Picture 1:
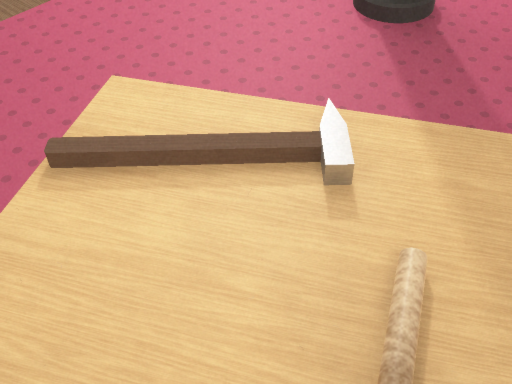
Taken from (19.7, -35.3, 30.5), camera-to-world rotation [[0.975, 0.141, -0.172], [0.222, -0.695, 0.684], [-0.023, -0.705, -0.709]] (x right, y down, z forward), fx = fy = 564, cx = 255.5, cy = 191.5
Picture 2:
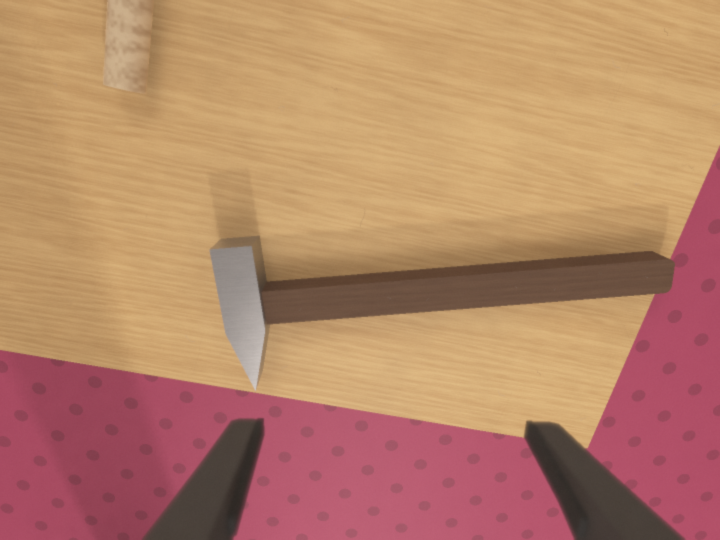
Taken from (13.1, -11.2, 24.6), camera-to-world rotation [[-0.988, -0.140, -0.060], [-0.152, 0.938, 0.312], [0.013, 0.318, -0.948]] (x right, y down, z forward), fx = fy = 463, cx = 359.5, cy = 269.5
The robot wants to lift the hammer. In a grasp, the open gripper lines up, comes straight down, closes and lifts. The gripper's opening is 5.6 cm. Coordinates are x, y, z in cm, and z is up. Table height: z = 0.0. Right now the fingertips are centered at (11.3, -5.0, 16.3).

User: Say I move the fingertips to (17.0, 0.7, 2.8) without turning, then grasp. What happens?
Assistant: The fingers miss it, and close on air.

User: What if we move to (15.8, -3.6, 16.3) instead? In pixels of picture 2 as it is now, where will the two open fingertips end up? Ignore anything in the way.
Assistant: (53, 454) and (311, 456)

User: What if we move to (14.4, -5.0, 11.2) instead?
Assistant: (196, 310) and (374, 313)
